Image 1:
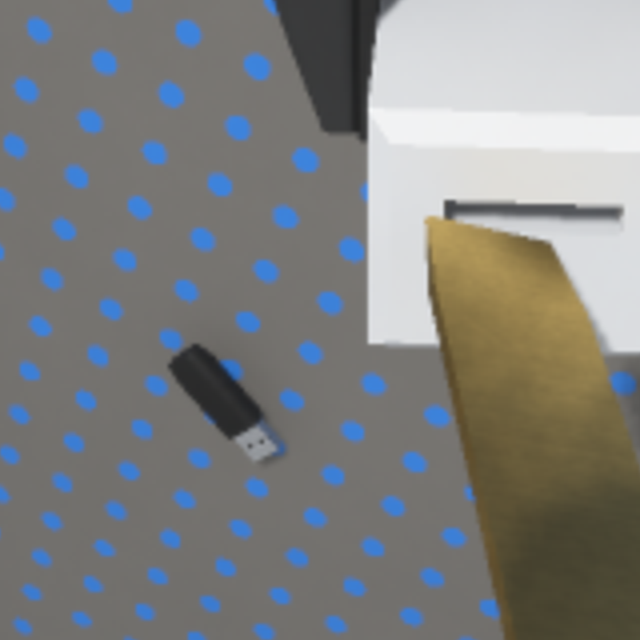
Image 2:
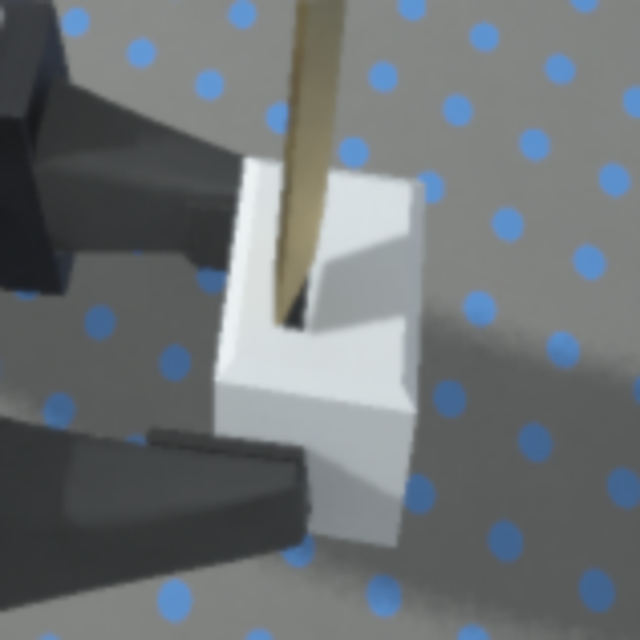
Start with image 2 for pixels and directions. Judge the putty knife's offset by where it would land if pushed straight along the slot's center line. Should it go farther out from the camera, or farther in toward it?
Farther out from the camera, 3.1 mm.

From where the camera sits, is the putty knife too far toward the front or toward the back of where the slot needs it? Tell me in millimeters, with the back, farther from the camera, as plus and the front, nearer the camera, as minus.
-3.1 mm

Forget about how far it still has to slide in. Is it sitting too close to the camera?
Yes

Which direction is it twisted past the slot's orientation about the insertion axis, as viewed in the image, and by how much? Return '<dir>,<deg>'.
clockwise,19.6

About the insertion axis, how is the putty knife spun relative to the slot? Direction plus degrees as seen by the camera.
CW 19.6°

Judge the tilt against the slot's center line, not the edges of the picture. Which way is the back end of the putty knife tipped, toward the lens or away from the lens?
Away from the lens
